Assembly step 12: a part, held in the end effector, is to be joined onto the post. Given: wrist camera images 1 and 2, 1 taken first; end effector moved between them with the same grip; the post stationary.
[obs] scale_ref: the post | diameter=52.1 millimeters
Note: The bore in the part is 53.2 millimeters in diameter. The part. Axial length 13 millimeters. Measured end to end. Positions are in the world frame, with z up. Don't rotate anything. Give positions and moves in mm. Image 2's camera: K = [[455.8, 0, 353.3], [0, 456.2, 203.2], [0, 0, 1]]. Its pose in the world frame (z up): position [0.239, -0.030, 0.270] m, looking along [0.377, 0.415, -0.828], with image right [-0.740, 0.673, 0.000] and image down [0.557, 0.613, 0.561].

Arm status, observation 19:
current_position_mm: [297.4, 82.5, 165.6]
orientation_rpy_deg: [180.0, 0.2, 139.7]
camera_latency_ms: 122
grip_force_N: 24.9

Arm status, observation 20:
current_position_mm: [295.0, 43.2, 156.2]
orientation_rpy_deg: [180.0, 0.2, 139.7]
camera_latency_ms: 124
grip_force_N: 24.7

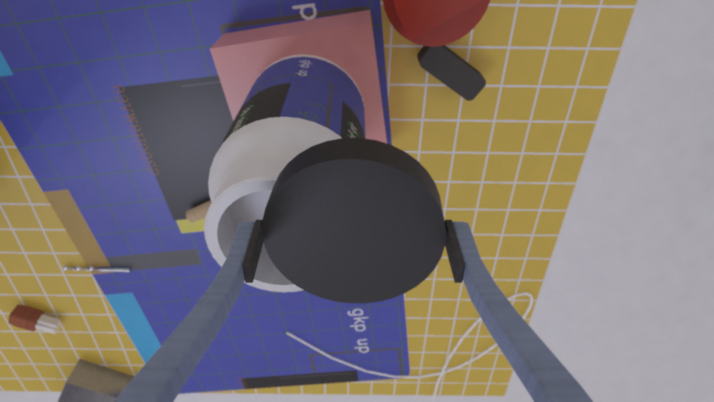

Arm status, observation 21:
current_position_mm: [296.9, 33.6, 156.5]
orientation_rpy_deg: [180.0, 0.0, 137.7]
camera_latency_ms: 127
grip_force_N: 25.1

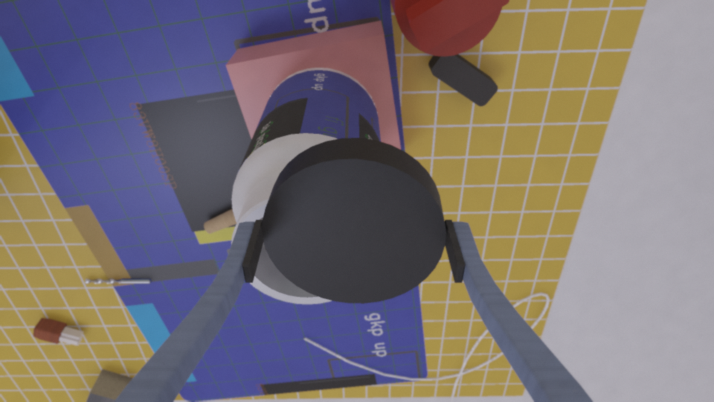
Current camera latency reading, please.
127 ms

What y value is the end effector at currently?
33.6
